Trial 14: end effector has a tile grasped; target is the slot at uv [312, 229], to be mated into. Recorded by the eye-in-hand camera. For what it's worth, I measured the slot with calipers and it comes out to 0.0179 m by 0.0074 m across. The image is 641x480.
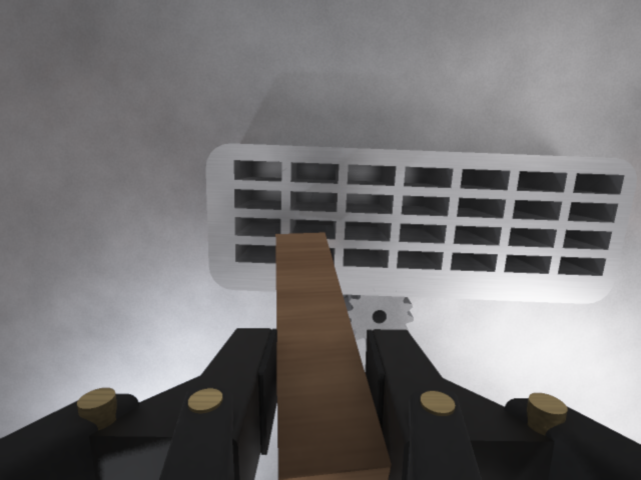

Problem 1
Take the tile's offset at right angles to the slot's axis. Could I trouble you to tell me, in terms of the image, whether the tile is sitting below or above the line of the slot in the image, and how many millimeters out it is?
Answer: Below, 2 mm
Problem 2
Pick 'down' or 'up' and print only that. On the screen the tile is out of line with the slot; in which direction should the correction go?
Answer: up
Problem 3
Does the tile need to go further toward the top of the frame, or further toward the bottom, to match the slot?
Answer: Further toward the top
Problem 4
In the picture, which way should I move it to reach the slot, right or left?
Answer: right
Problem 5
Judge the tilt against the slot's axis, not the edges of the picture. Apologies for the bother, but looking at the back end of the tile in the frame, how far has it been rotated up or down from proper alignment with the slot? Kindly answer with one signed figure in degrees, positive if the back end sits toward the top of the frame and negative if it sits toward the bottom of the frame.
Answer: -15.6°
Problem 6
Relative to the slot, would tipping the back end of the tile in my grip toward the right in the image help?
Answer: No
